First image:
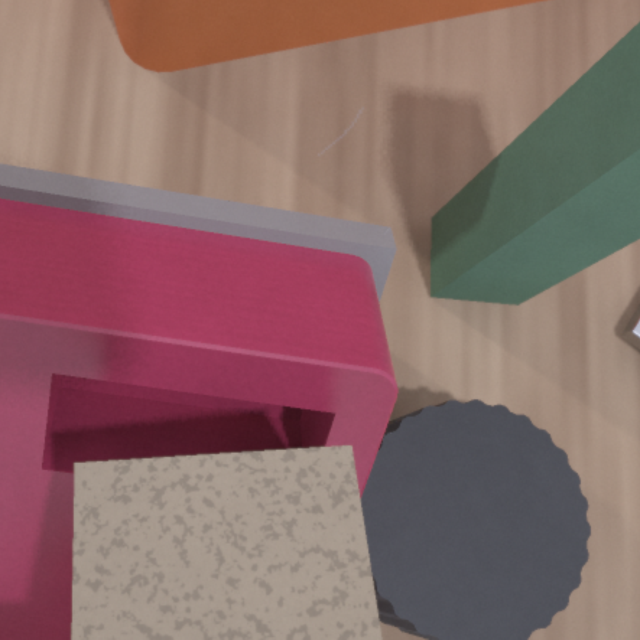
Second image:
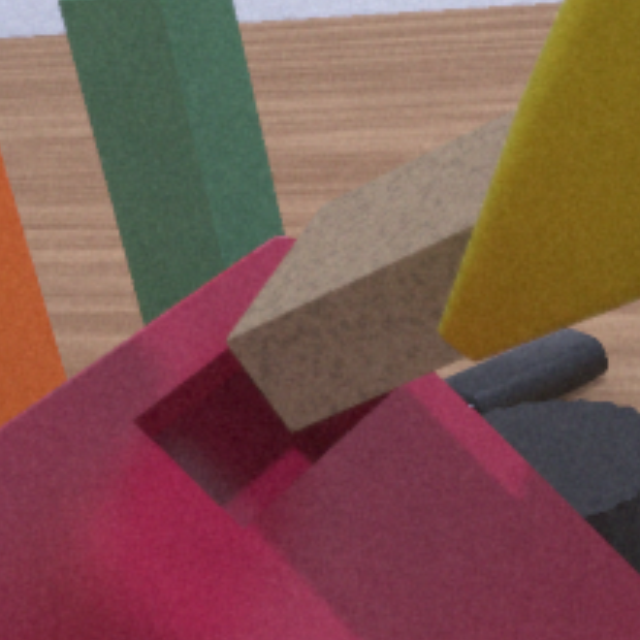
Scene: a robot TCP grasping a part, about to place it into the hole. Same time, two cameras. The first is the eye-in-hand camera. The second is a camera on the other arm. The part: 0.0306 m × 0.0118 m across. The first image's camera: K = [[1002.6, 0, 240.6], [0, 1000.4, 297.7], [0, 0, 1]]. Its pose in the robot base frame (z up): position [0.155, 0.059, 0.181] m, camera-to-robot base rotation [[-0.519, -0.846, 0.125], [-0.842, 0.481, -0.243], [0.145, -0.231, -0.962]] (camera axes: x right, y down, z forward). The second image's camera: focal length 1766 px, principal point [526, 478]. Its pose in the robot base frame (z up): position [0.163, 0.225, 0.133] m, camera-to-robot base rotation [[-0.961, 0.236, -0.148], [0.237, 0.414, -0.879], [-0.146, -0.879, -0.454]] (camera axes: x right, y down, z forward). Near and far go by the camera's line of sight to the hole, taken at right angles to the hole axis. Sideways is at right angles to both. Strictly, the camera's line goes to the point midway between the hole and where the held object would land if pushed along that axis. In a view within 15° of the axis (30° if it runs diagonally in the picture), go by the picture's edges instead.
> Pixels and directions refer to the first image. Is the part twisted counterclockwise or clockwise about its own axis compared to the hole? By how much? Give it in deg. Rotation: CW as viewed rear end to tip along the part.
10.8° counterclockwise

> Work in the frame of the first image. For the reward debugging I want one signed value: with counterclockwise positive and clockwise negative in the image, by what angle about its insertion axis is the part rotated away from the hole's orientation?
10.8°

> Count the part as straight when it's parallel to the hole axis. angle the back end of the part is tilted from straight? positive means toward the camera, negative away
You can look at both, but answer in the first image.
-21.1°

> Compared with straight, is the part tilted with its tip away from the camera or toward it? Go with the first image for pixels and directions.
It's tilted with its tip toward the camera.

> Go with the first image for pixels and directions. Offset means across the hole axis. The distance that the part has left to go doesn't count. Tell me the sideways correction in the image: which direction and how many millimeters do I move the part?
Left, 3.6 mm

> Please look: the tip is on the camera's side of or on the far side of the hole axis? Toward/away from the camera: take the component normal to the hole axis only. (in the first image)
Camera's side

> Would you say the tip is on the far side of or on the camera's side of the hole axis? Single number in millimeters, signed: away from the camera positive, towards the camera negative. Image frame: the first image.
-3.5
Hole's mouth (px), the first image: [185, 441]
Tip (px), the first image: [214, 476]
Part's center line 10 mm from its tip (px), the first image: [220, 560]
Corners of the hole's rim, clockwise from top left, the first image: [51, 373], [335, 413], [306, 503], [41, 469]
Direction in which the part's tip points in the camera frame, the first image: [-0.08, -0.82, 0.57]
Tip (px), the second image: [307, 313]
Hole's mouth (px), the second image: [275, 401]
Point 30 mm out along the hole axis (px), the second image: [421, 232]
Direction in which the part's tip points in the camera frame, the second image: [-0.83, 0.32, 0.46]
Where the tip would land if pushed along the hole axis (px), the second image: [264, 364]
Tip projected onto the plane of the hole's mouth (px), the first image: [215, 421]

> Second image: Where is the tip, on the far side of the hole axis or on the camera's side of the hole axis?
Far side
